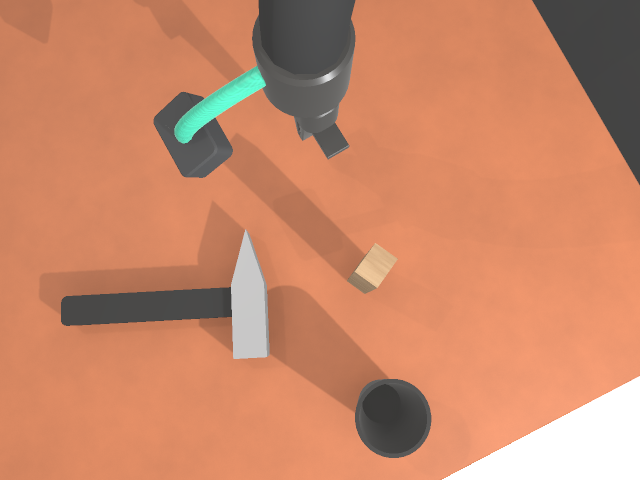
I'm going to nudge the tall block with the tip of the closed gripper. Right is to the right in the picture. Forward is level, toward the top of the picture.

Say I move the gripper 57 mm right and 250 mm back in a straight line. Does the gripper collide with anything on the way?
Yes
